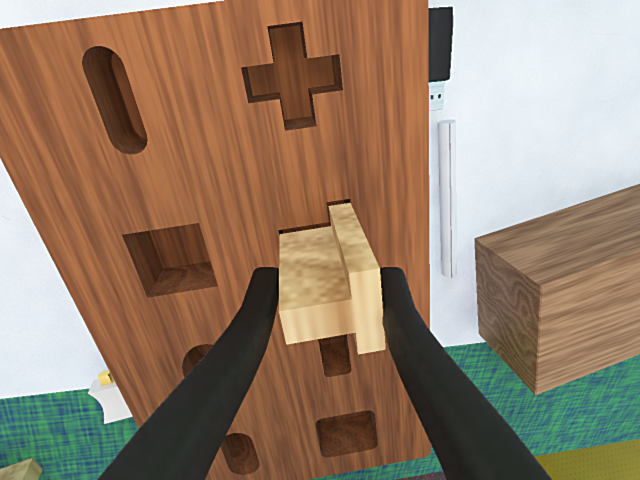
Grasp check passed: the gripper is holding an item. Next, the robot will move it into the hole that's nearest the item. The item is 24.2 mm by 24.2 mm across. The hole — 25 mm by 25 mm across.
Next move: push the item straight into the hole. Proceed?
Yes. It's lined up and straight, so guide it straight in.
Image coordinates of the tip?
[318, 242]
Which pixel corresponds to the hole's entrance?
[317, 238]
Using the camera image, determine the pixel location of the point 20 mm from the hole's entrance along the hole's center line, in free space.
[323, 267]
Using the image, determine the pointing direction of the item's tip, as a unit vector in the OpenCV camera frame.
[-0.12, -0.44, 0.89]
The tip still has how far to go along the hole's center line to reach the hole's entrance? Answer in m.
0.003 m
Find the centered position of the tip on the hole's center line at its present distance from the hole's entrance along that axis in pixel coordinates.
[318, 242]
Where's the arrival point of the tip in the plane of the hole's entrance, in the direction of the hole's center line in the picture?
[317, 238]
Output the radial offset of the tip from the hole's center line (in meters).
0.000 m
